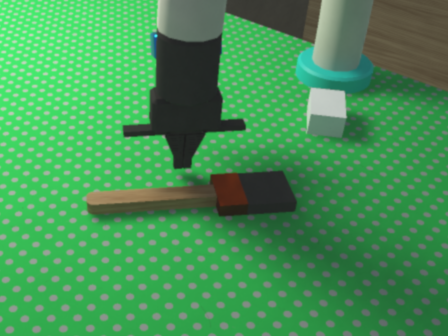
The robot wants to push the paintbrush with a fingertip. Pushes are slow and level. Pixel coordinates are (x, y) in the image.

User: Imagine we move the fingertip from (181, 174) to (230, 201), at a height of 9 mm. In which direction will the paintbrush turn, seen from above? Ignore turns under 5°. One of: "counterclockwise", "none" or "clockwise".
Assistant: none
